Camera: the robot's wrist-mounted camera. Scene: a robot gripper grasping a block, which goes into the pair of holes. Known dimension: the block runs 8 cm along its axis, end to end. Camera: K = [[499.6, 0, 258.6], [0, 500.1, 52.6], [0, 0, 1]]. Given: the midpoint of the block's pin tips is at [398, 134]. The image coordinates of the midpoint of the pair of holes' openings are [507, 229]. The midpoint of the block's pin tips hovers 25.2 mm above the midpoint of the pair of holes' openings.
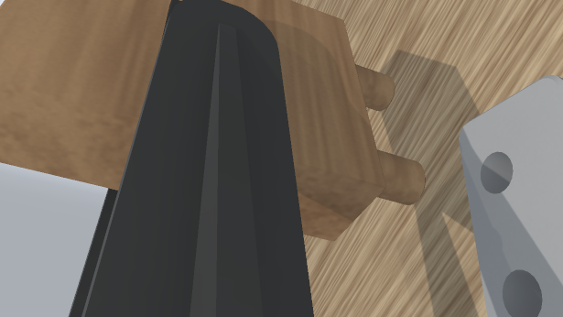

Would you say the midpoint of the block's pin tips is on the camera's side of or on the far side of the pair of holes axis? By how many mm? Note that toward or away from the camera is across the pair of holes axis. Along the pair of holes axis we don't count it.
8.7 mm to the far side
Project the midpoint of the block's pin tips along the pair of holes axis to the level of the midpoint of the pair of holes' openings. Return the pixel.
[490, 163]
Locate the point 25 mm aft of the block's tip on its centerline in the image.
[294, 102]
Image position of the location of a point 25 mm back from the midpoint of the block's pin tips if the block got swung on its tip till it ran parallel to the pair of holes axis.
[294, 102]
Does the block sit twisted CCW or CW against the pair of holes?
It sits twisted 15° CCW.
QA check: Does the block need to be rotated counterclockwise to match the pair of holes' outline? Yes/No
No
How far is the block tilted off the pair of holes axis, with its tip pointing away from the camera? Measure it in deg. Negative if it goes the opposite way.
0
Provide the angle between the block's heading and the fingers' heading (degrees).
90
